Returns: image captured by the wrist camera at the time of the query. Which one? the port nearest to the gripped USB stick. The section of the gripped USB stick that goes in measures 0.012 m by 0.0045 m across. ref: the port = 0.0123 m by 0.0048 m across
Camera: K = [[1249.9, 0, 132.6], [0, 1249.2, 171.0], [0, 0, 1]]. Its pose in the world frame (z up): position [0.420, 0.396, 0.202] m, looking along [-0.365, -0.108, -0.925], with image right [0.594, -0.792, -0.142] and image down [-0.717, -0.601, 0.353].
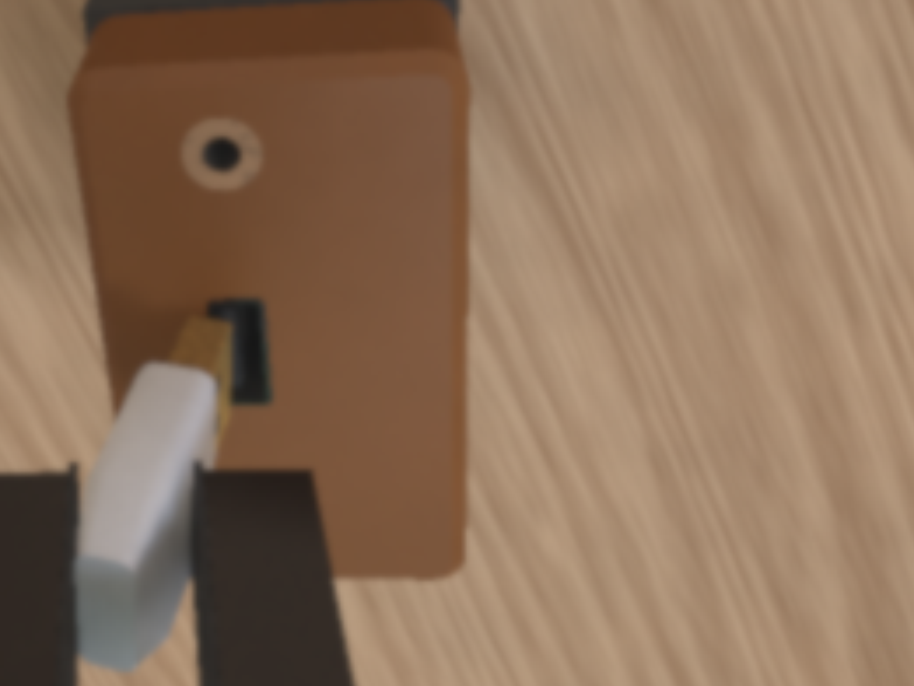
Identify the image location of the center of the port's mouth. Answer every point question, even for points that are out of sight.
[240, 353]
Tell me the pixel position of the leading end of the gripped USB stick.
[209, 366]
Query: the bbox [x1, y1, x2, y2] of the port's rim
[211, 302, 267, 401]
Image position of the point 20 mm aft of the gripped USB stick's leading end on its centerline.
[154, 498]
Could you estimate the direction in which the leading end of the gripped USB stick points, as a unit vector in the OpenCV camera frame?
[0.30, -0.45, 0.84]
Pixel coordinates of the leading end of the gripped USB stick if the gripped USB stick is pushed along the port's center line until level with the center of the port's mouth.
[210, 357]
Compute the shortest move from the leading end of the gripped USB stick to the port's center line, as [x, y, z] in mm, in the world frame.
[2.4, -1.9, 0.1]
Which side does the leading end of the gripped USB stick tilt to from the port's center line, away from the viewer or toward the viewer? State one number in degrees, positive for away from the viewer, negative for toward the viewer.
-1.2
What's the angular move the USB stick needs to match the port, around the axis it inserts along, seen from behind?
6.0 degrees counterclockwise
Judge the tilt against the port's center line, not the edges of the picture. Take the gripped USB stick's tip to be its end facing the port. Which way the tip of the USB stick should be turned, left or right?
It should be turned to the left.
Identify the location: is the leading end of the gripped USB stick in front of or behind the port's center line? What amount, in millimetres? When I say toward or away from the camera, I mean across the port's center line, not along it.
1 mm behind
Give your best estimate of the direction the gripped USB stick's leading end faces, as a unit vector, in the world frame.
[0.19, -0.05, -0.98]
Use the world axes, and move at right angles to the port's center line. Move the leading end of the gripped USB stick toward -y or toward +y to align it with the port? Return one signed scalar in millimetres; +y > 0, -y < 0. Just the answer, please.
-2
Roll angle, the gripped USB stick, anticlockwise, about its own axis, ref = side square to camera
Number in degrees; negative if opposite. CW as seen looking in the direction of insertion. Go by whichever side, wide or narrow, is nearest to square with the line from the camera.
+17.1
